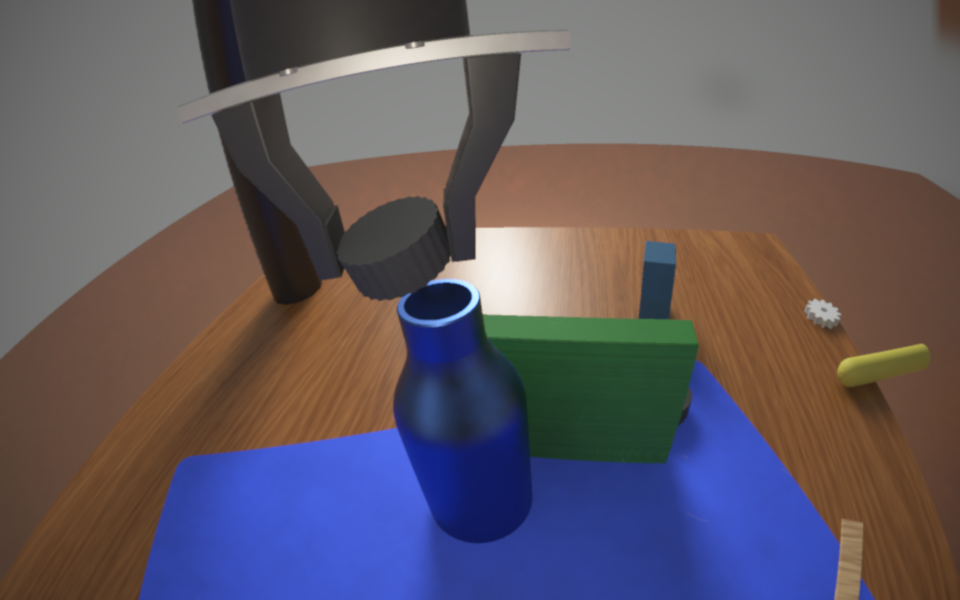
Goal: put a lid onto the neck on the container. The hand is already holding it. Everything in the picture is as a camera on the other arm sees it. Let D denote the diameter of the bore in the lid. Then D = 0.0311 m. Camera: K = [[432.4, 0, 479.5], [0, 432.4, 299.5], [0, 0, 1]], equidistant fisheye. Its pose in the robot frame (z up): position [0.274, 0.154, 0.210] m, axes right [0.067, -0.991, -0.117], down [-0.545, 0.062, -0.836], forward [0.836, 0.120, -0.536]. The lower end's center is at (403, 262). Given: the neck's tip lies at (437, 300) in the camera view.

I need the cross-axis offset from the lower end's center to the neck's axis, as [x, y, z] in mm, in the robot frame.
[1.3, -8.7, 0.0]
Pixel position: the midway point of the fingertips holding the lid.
(397, 257)
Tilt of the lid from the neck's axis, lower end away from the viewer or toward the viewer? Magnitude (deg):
Away, 7.8 deg
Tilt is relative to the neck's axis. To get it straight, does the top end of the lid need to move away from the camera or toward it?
Away
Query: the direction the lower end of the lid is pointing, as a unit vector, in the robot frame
[0.19, -0.17, -0.97]
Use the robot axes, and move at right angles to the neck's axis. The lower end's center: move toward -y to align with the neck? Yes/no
Yes
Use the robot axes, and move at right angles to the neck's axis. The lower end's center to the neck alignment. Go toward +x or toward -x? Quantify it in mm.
+x, 1.3 mm
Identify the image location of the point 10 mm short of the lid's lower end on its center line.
(391, 239)
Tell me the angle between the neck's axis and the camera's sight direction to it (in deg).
58.5 deg
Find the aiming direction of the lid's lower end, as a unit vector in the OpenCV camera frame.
[0.29, 0.70, 0.66]
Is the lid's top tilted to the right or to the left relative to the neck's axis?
Left
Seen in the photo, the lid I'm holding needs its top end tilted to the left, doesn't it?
No
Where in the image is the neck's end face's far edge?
(432, 281)
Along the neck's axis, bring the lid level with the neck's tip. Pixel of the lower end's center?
(413, 303)
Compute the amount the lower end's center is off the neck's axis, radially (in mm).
8.8 mm
